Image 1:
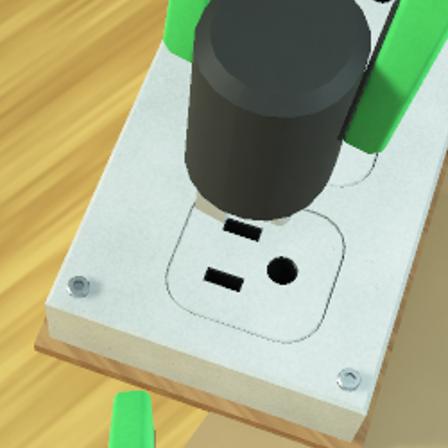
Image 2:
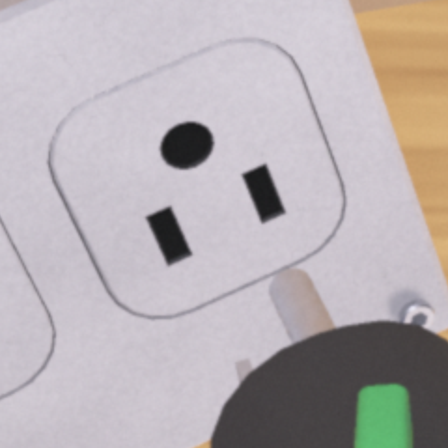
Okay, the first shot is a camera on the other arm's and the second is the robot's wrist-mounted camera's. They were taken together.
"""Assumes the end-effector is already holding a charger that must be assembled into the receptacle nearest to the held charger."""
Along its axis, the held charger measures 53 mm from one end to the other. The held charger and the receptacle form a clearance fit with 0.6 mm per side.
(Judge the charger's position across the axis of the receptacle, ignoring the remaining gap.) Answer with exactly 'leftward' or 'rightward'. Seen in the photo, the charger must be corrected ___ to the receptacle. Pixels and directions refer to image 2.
leftward

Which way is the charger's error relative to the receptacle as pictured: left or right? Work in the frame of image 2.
Right

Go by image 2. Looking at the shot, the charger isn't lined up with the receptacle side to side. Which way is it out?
Right

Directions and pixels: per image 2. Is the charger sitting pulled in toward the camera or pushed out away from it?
Pushed out away from the camera, 3.2 mm.

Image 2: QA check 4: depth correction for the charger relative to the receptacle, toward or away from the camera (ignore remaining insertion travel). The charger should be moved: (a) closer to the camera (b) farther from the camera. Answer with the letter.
a

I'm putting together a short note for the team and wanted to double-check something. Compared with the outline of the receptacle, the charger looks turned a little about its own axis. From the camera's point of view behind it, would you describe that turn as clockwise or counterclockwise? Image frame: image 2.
Clockwise
